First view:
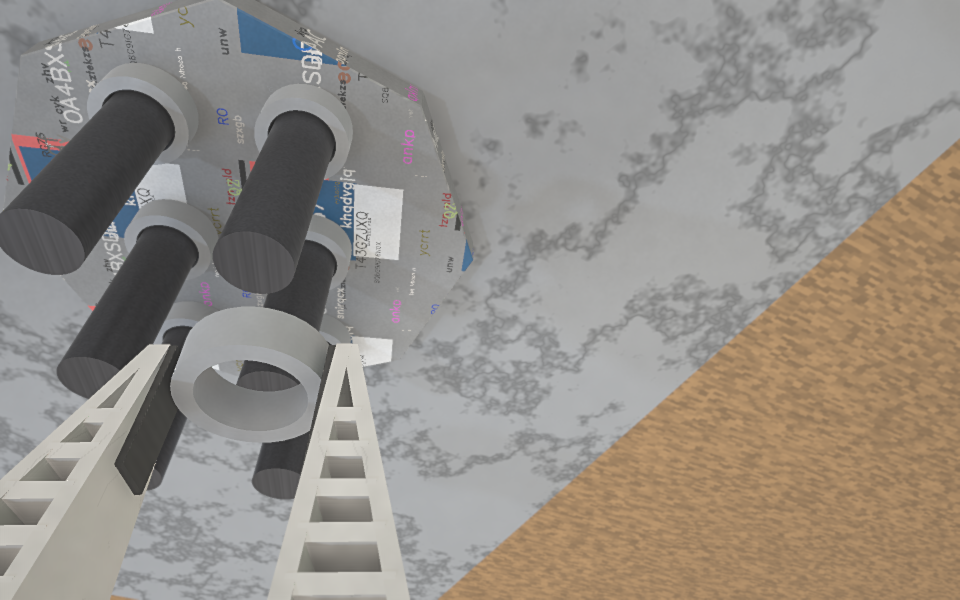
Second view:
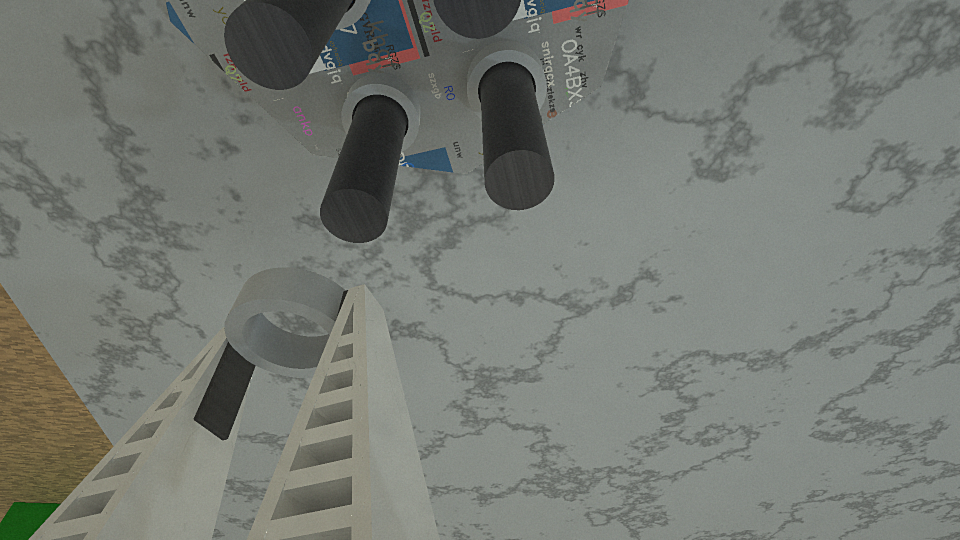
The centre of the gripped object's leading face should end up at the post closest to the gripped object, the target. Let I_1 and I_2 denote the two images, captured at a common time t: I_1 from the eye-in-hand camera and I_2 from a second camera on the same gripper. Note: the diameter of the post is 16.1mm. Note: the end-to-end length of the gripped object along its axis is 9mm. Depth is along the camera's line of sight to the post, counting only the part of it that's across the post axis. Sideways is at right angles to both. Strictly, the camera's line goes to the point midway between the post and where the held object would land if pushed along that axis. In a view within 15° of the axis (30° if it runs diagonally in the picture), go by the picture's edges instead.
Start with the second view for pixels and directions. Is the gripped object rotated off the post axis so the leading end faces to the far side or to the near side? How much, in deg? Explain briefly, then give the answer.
If it were straight, the gripped object would be seen about 49° from end-on
It's seen about 51° from end-on
Its rear end leans 51 - 49 = 2° to the far side, so its leading end points to the near side
=> Near side, 2°
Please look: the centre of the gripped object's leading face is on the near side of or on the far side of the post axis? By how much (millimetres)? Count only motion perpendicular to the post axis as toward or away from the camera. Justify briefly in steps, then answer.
The second view: leading end at (301,309), post at (353,217)
The first view: leading end at (261,357), post at (254,263)
Let g be the gap along the axis, d the offset away from the second view's camera, and s the offset to the right in the second view
s ≈ -5.0 mm
In the second view it looks 21.4 mm out along the axis: 0.61 g + 0.79 d + 0.02 s = 21.4
In the first view it looks 14.5 mm out along the axis: 0.67 g - 0.71 d - 0.21 s = 14.5
Solving: g = 26.9 mm, d = 6.4 mm
=> Far side, 6.4 mm
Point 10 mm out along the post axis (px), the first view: (241,296)
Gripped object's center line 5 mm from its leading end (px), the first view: (255,380)
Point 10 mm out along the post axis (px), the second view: (346,243)
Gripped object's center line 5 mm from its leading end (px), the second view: (294,327)
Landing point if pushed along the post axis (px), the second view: (327,230)
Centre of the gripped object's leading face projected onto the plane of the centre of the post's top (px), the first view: (293,259)
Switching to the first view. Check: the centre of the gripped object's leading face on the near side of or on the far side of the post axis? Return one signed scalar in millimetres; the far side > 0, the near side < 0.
-4.5
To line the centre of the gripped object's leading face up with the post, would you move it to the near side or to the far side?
Far side
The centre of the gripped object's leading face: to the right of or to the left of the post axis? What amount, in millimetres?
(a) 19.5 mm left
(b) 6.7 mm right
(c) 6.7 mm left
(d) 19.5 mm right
b
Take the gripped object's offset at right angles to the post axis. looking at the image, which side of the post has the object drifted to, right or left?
right
